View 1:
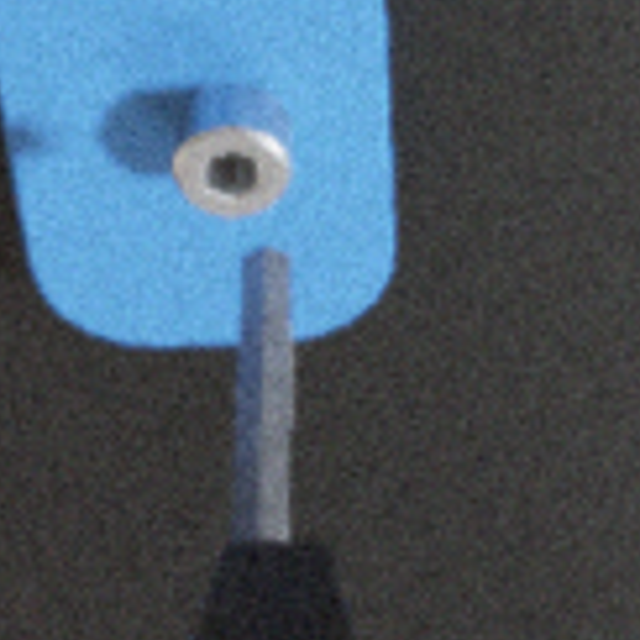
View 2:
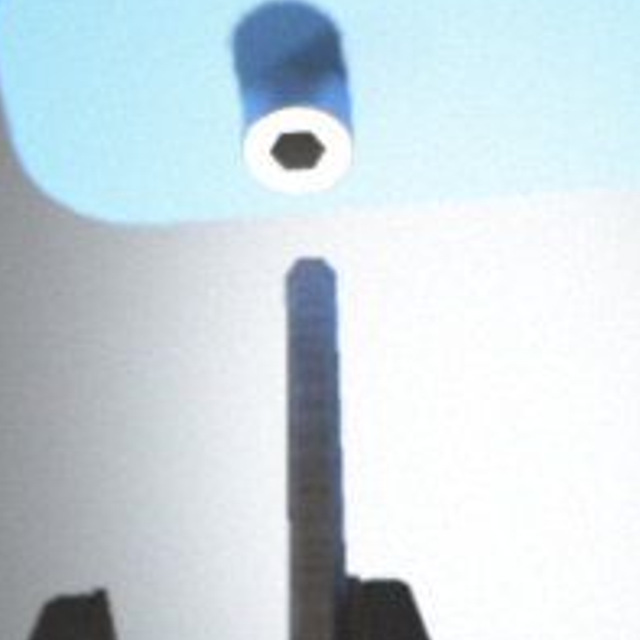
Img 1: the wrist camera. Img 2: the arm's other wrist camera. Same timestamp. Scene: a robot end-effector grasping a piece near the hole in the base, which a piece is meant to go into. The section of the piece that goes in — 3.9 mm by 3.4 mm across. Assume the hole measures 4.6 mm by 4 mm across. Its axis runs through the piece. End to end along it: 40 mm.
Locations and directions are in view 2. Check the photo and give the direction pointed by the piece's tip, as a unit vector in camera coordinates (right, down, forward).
[-0.03, -0.68, 0.73]

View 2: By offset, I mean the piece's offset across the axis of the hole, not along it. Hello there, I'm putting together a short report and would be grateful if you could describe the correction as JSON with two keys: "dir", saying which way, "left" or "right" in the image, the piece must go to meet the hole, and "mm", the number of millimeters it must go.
{"dir": "left", "mm": 0.8}

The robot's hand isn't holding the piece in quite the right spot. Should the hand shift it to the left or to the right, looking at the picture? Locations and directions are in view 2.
It should shift it to the left.

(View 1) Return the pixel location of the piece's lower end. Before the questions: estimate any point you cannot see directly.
[267, 264]

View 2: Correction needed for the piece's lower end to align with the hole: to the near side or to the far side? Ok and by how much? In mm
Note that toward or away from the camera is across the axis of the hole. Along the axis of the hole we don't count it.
2.8 mm to the near side

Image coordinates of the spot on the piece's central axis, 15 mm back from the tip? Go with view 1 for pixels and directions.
[263, 419]

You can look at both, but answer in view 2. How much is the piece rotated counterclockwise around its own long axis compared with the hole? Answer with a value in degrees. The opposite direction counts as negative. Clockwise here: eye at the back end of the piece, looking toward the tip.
-1

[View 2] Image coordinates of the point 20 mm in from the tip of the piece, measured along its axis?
[315, 475]

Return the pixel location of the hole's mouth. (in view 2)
[297, 151]

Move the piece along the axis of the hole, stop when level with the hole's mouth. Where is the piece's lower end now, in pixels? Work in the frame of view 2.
[309, 179]

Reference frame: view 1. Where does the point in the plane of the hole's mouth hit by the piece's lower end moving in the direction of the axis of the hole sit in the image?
[270, 168]

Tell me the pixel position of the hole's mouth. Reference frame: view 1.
[231, 176]

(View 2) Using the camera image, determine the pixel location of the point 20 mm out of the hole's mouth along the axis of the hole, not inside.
[300, 335]

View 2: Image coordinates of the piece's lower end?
[311, 271]

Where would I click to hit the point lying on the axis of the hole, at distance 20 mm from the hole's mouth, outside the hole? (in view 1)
[222, 368]

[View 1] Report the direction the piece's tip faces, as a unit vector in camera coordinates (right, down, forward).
[-0.03, -0.68, 0.73]

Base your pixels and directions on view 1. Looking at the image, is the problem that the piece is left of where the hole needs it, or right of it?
It's right of it.

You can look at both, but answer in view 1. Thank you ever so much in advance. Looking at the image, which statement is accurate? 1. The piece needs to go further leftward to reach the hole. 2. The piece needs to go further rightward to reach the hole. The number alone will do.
1

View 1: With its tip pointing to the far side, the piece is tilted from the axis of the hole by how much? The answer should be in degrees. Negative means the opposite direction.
0

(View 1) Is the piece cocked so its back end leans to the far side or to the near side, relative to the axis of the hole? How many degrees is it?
0 degrees
